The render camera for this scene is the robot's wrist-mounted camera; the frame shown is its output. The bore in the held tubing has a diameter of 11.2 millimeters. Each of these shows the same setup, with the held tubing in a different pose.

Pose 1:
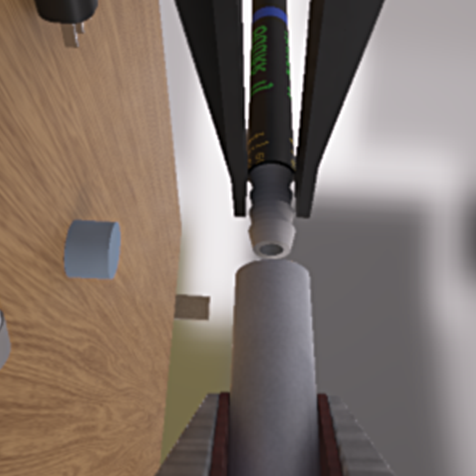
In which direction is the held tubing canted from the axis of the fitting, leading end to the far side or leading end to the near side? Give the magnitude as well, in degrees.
0°

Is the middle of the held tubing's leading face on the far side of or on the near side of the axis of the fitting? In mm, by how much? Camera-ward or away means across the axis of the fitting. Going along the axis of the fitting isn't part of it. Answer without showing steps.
0.0 mm

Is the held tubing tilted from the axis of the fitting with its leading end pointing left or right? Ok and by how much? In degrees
0°

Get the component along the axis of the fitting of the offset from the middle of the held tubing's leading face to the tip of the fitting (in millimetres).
6.2

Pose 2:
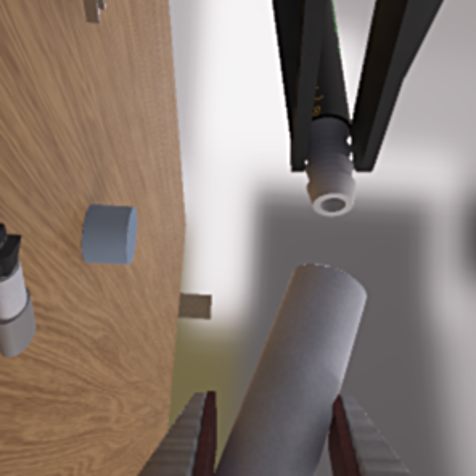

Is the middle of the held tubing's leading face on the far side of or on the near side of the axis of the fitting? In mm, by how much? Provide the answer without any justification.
10.4 mm to the far side

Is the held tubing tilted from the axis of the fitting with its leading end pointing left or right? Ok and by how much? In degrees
21° right

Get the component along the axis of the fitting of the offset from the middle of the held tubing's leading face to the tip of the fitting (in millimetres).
13.0

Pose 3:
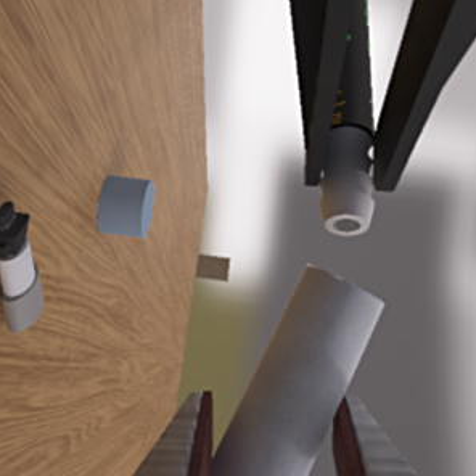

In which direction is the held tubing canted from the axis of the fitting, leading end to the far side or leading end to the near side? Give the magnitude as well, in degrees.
17° to the near side

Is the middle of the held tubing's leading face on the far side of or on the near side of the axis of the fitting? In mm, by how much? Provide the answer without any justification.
4.0 mm to the far side

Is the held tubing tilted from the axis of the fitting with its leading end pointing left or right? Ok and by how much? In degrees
25° right

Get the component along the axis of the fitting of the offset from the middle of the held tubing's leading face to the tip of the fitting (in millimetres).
10.3

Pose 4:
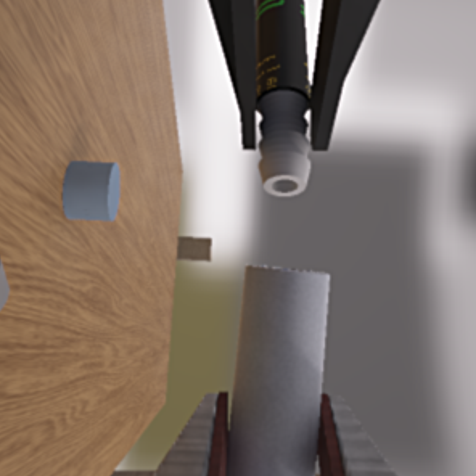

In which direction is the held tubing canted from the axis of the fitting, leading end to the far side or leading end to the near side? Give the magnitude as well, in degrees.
21° to the near side

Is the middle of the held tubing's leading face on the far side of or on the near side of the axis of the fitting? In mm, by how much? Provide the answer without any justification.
3.7 mm to the far side

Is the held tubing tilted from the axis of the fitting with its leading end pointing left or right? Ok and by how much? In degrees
6° right

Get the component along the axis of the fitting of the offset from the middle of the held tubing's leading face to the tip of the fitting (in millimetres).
16.0

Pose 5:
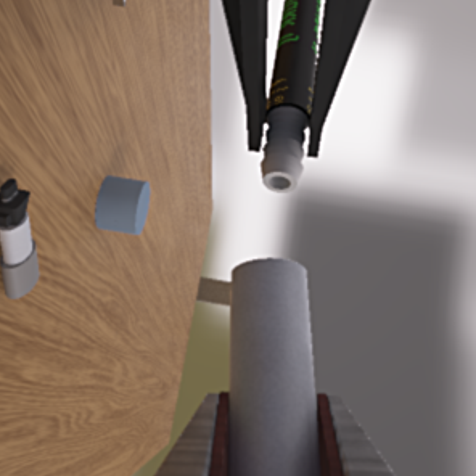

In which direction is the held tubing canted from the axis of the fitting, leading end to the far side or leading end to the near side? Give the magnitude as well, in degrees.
4° to the near side

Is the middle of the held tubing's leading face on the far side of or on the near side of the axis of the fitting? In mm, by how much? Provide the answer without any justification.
0.0 mm

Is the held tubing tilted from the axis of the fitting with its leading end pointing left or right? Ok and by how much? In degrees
8° left

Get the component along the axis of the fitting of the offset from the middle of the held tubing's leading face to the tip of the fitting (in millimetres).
23.5

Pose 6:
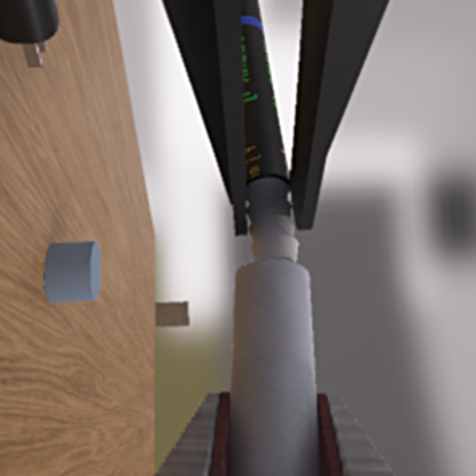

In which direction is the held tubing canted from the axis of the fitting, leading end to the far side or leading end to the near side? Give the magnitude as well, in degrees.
1° to the far side

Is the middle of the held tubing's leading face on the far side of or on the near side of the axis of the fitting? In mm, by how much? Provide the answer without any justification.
0.7 mm to the near side

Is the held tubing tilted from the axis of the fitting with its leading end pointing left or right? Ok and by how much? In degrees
6° right

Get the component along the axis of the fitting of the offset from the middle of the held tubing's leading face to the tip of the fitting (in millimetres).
2.5
